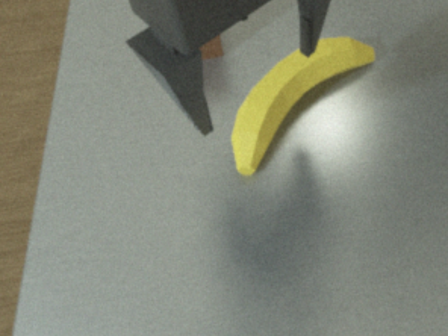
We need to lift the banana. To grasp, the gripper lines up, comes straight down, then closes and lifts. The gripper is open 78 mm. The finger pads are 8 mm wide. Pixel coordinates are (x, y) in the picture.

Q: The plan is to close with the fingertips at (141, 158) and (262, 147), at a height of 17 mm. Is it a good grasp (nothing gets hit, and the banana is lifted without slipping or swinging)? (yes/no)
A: no
